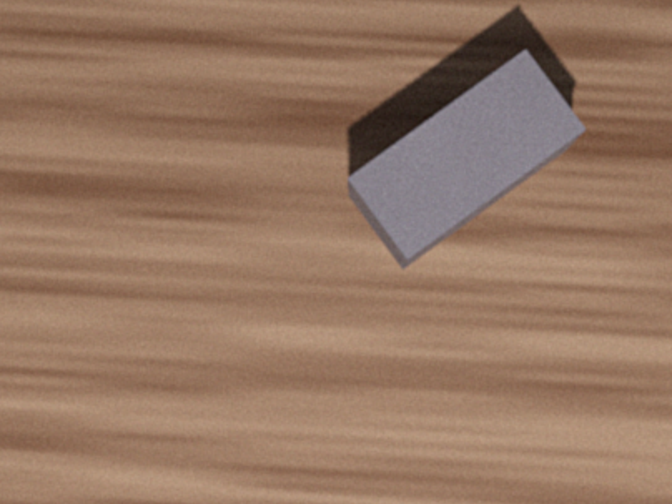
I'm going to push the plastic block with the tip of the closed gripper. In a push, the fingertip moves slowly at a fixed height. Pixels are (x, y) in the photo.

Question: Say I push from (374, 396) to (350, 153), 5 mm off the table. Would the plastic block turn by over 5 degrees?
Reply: Yes
